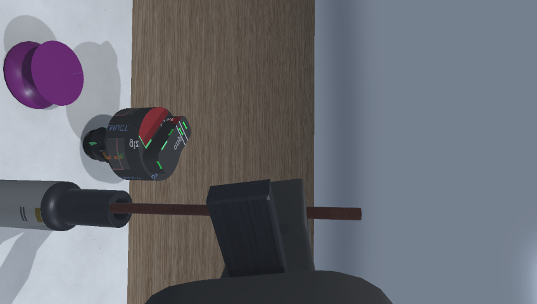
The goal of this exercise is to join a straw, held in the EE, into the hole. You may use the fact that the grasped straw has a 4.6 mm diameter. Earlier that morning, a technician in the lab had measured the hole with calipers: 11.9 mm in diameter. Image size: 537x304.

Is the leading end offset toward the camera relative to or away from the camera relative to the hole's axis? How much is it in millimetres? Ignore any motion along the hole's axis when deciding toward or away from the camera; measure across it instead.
Toward, 17.9 mm
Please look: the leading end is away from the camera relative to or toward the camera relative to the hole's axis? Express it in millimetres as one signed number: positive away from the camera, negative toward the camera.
-17.9
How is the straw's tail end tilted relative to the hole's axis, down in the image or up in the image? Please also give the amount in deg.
Up, 1°
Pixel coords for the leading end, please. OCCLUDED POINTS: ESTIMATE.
(113, 207)
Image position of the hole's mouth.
(121, 209)
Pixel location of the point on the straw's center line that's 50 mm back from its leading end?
(214, 210)
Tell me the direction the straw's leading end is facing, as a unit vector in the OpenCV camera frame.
[-0.95, 0.02, 0.32]
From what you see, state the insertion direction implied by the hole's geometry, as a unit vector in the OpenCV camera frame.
[-0.95, 0.00, 0.32]
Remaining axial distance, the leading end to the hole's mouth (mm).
9.9 mm
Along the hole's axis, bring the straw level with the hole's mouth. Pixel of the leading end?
(95, 207)
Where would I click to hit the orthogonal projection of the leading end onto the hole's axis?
(138, 209)
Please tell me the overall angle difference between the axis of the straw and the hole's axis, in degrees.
1°
